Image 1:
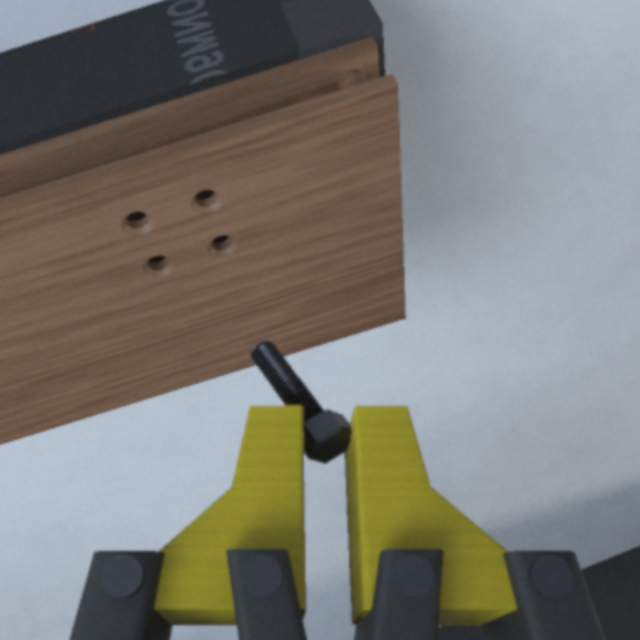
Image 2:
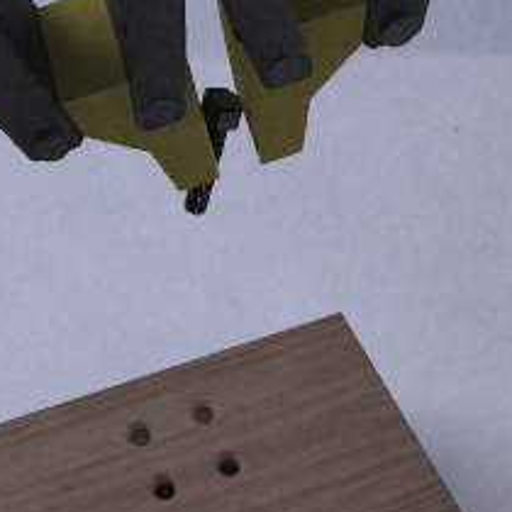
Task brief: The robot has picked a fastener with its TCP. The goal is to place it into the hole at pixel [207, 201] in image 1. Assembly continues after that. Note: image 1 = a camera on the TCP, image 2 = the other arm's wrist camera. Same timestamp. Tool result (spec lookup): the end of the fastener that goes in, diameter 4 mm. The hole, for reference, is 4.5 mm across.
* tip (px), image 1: (262, 350)
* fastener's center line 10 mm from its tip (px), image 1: (296, 396)
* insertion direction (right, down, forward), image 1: [-0.24, -0.81, 0.53]
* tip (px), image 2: (194, 208)
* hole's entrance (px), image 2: (204, 412)
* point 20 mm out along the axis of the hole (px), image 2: (206, 355)
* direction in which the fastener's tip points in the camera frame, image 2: [-0.27, 0.61, 0.75]
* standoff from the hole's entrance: 44.5 mm
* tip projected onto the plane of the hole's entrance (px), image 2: (191, 363)
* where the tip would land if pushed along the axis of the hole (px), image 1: (202, 149)
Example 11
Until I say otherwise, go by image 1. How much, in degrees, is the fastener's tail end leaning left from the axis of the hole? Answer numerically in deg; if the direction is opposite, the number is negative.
-15.5
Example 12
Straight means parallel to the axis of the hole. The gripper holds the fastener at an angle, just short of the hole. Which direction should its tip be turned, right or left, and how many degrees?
Right, 15.5 degrees
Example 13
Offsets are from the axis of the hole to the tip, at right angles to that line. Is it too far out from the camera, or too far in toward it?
Too far in toward the camera, 12.3 mm.
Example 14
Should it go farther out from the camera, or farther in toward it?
Farther out from the camera, 12.3 mm.
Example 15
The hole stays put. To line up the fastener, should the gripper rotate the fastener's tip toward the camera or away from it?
Rotate the tip 6.5° toward the camera.
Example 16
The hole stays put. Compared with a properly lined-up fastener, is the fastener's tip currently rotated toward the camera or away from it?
The tip is rotated 6.5° away from the camera.
